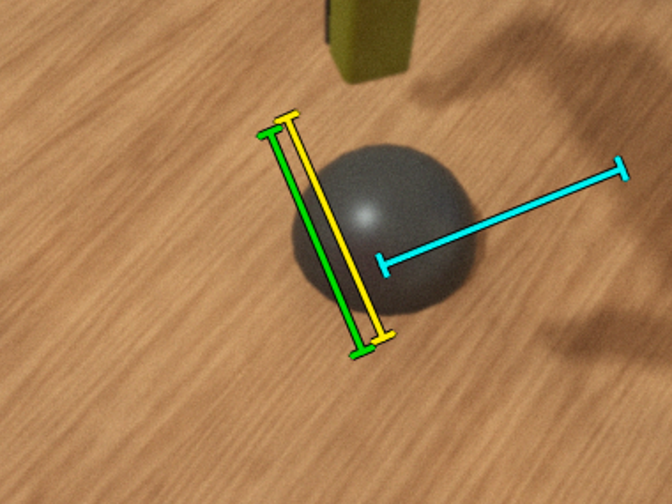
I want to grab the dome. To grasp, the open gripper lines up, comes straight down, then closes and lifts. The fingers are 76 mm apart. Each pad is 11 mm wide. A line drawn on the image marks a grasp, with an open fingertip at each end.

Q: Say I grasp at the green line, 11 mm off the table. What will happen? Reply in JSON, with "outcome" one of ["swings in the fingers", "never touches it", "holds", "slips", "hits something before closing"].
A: {"outcome": "slips"}
